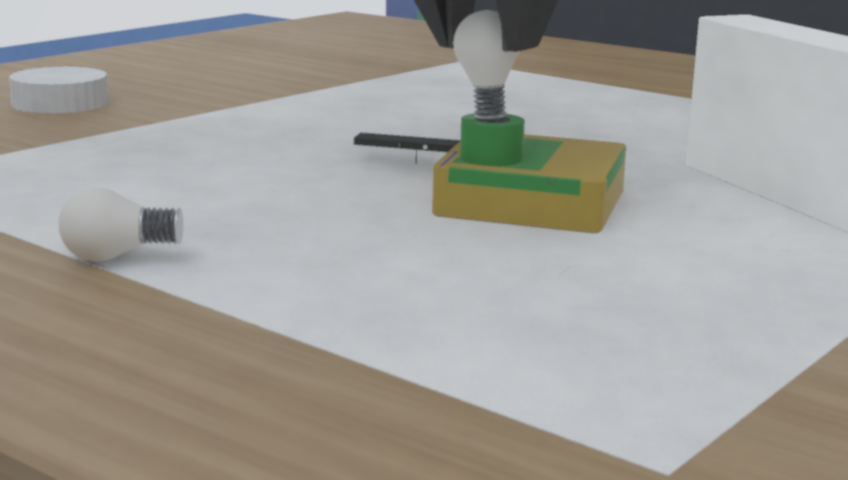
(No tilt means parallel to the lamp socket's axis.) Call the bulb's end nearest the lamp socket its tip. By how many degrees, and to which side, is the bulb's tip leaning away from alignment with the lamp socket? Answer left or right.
5 degrees, right

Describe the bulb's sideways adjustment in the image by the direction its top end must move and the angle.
Right, 5°

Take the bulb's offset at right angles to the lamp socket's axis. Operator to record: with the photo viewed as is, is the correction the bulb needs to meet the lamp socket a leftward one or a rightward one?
Rightward

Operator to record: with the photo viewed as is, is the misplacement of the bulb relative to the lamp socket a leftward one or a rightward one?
Leftward

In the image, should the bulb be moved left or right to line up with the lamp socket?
Right
